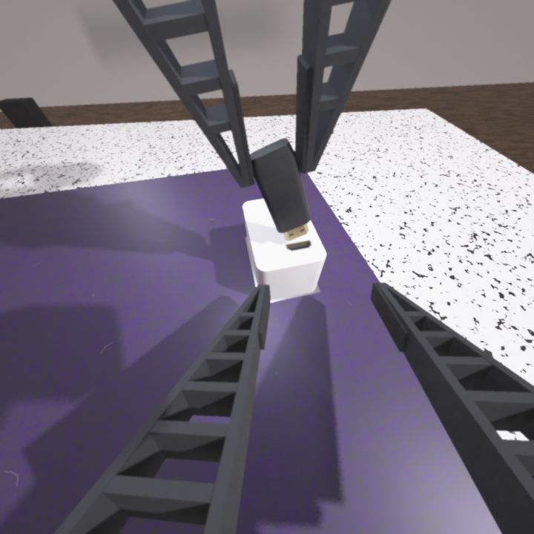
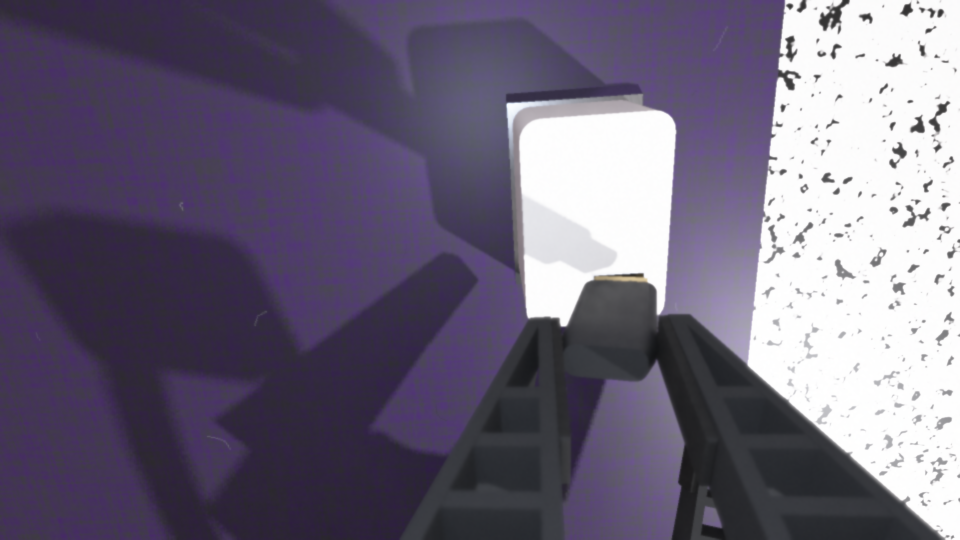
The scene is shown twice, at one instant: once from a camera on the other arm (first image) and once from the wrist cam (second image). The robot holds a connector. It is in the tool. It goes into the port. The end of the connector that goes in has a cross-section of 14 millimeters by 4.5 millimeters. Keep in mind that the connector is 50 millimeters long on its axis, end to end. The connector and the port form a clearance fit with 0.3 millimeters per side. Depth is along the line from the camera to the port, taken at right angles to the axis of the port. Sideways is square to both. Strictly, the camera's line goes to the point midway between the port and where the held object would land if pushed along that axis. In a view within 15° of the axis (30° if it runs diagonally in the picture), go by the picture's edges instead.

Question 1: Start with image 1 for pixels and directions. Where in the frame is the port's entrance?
(299, 245)
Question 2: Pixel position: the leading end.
(297, 235)
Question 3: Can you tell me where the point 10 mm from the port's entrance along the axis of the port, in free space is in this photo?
(300, 233)
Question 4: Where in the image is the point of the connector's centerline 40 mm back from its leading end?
(276, 171)
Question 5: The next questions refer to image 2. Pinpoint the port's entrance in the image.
(618, 282)
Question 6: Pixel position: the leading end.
(621, 284)
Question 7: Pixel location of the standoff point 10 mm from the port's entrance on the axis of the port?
(627, 296)
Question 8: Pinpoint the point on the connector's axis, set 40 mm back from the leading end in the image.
(608, 342)
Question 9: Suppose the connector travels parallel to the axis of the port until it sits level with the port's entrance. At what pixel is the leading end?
(615, 274)
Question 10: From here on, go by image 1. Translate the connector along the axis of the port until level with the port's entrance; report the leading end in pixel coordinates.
(296, 243)
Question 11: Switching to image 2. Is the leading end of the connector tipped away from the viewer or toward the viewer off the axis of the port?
Away
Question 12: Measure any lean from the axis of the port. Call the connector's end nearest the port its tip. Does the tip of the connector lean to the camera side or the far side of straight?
It leans to the far side, by 14°.
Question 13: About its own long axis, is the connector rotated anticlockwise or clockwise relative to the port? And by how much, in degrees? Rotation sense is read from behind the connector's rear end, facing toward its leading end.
0°
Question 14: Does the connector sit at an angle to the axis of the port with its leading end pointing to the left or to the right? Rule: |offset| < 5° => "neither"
Right
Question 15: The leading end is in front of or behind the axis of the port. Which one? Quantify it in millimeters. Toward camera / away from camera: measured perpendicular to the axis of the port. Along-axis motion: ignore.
In front, 2.5 mm
